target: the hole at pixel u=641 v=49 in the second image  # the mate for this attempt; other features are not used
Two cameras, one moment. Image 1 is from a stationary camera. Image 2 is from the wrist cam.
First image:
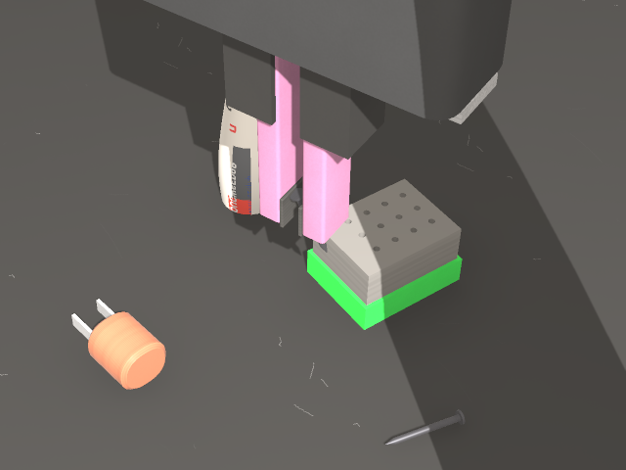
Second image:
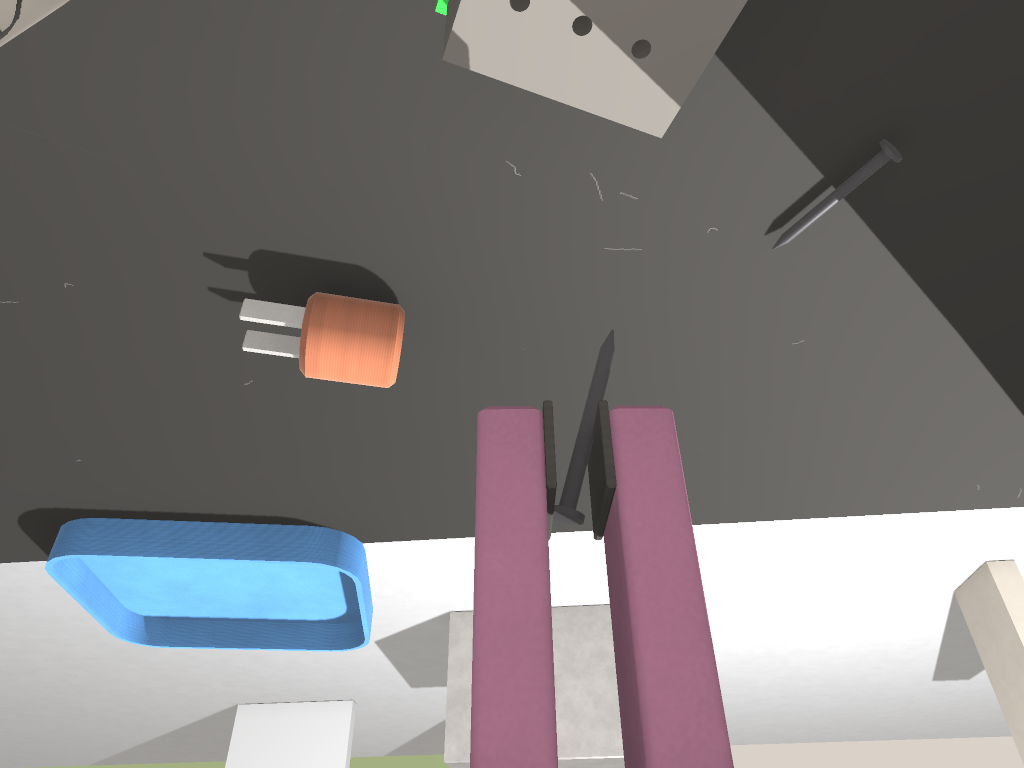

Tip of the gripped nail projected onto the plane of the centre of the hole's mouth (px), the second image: (599, 230)
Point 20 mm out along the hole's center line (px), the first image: (379, 214)
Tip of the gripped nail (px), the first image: (326, 252)
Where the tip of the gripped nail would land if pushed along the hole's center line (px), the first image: (324, 297)
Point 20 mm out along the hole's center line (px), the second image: (658, 122)
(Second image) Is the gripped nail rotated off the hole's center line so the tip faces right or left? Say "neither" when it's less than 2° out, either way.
Right
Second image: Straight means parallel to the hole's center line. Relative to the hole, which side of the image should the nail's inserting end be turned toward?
Left
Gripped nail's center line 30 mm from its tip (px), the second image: (571, 491)
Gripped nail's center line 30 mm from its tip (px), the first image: (300, 201)
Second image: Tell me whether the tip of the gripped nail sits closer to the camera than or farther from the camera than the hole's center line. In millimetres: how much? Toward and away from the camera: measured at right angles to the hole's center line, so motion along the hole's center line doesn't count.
Farther, 34.2 mm
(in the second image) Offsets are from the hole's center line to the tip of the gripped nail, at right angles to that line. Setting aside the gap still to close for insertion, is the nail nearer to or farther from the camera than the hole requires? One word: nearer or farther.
farther
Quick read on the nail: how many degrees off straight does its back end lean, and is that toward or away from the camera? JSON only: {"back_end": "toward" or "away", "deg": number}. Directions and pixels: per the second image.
{"back_end": "away", "deg": 9}
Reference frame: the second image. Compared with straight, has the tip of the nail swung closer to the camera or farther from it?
closer
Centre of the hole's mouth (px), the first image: (376, 248)
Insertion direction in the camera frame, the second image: [-0.01, -0.79, 0.61]
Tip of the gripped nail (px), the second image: (612, 329)
